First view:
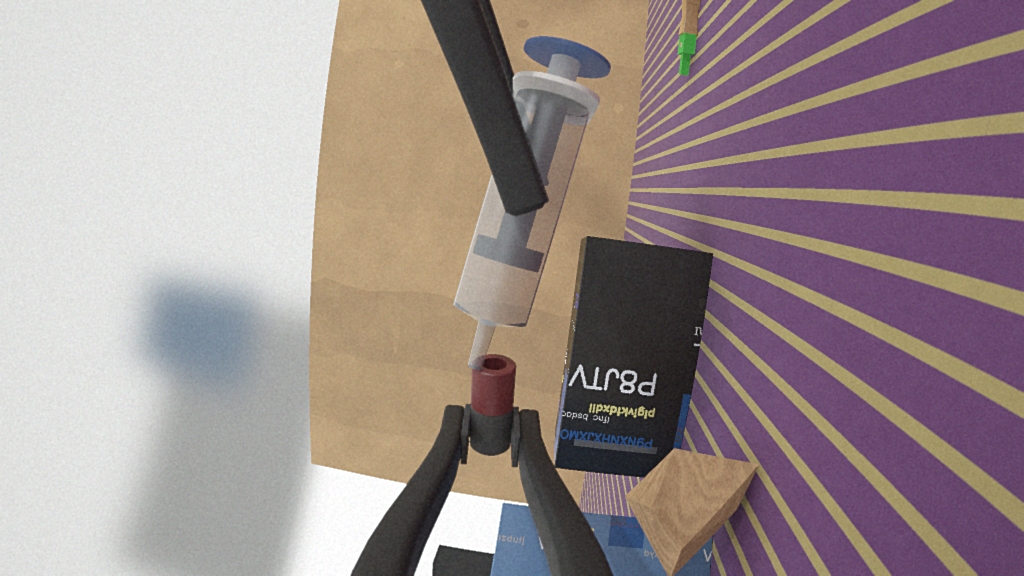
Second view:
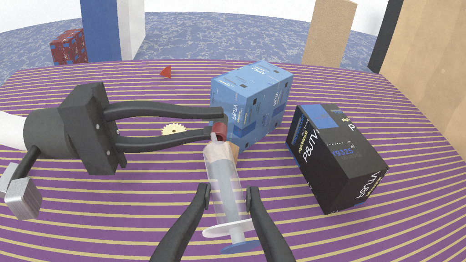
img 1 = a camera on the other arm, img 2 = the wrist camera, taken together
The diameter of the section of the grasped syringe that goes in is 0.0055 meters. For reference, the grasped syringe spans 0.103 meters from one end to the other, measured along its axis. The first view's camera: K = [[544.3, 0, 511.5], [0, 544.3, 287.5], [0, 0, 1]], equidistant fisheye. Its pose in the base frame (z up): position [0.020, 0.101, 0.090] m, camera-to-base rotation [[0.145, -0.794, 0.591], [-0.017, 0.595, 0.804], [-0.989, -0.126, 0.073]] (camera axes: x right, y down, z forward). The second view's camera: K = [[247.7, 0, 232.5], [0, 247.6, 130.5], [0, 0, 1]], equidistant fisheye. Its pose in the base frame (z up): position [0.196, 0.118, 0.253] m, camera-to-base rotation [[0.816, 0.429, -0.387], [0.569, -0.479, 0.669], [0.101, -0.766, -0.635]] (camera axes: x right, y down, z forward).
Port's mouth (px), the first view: [494, 363]
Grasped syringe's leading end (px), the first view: [474, 367]
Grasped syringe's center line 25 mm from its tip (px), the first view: [496, 291]
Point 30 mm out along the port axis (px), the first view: [498, 276]
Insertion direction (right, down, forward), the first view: [-0.06, 0.93, 0.35]
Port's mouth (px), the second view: [218, 138]
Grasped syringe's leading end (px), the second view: [212, 133]
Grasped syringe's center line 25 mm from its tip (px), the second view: [218, 157]
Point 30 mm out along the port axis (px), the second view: [215, 162]
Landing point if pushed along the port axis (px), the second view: [213, 133]
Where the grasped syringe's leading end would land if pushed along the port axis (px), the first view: [474, 369]
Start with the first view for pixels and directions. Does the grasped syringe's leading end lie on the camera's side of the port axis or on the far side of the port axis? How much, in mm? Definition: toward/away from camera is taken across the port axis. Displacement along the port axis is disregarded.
4 mm to the camera's side
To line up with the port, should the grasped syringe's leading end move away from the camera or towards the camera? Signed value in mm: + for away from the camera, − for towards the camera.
4
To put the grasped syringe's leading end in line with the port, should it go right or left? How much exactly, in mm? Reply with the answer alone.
6 mm right
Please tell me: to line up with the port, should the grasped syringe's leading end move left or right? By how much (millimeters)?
6 mm right
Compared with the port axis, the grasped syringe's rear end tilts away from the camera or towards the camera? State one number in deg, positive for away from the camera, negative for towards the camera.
15
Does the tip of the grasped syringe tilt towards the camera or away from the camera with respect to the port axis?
Towards
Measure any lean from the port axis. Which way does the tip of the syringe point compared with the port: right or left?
Left
